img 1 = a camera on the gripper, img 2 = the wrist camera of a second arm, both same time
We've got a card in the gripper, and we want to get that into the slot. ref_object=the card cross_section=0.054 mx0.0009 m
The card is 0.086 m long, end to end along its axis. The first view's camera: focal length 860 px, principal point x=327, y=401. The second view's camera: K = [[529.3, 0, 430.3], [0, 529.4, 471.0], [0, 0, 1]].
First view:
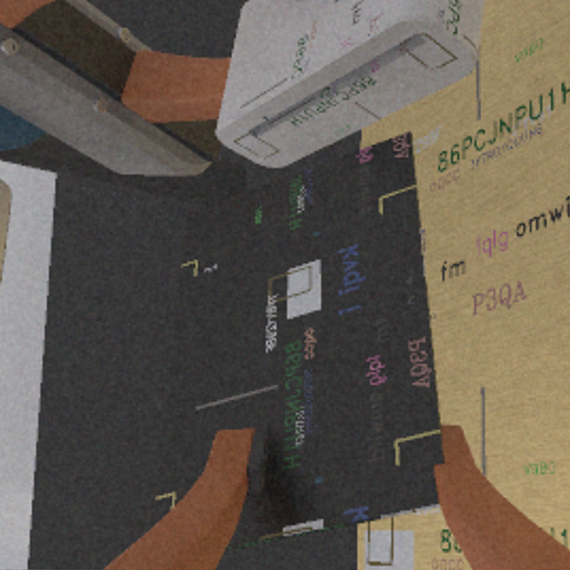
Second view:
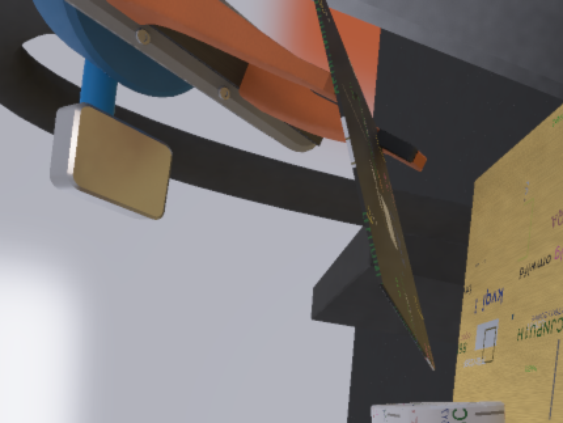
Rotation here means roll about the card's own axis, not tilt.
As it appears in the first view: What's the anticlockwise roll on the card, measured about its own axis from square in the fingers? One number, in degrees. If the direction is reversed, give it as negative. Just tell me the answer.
23.2
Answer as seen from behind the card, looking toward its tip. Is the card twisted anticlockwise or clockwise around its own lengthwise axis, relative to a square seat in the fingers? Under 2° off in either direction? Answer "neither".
Anticlockwise
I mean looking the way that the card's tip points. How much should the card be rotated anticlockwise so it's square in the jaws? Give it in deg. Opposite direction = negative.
-23.2
